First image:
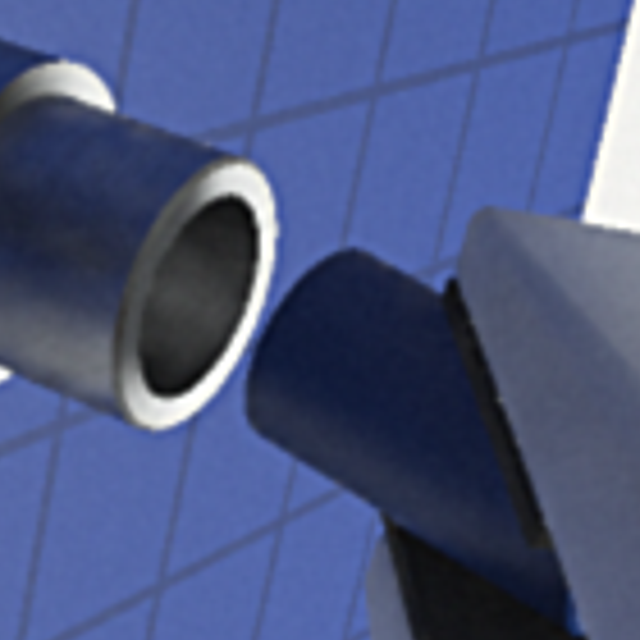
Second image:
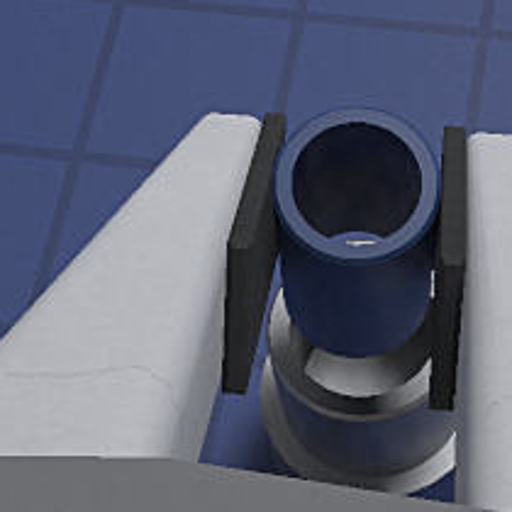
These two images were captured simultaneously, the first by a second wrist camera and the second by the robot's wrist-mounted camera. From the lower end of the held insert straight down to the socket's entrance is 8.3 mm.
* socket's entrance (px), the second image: (363, 325)
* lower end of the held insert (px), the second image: (356, 285)
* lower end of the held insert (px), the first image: (315, 344)

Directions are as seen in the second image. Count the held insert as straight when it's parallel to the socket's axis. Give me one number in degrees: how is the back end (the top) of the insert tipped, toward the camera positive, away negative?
+8°

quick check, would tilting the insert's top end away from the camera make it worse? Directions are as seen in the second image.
no
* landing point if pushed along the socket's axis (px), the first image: (199, 298)
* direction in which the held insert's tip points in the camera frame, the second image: [0.01, 0.46, 0.89]
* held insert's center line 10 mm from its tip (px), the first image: (446, 422)
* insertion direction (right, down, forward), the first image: [-0.78, -0.36, 0.51]
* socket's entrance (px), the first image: (201, 297)

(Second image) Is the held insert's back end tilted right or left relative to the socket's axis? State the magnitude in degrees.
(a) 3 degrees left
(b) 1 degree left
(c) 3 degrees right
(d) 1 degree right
c

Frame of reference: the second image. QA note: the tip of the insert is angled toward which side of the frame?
Left
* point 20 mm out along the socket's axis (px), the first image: (488, 413)
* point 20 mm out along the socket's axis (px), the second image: (346, 218)
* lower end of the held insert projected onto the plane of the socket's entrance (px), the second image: (363, 327)
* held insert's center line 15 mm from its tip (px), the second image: (356, 223)
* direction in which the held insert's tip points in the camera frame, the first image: [-0.69, -0.47, 0.55]

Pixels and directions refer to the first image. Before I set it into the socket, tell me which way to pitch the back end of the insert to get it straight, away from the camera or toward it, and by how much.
Away from the camera by 5°

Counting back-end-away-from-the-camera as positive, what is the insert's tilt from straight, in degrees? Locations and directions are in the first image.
-5 degrees
